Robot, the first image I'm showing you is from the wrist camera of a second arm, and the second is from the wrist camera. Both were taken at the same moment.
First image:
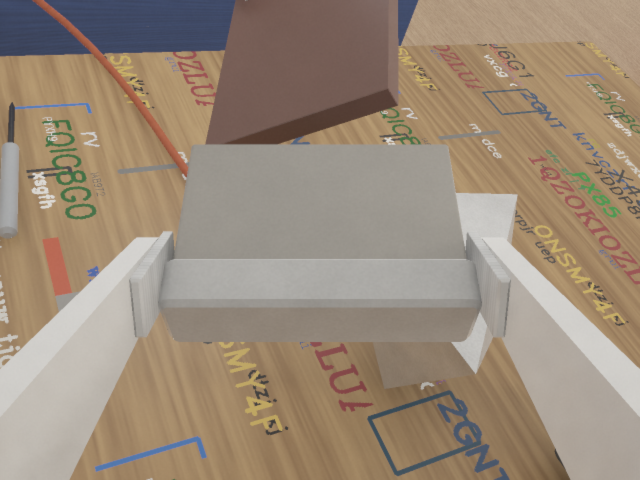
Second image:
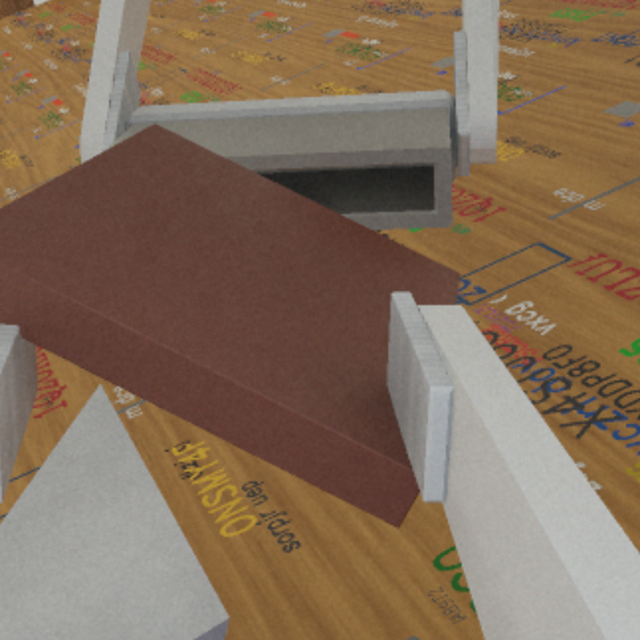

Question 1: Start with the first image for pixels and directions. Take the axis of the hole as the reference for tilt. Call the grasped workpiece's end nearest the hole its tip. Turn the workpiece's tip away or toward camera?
toward
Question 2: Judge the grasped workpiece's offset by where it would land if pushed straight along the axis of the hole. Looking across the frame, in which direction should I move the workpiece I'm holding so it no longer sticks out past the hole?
To the right.
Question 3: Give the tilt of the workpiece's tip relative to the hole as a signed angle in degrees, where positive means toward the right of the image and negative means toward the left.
-4°
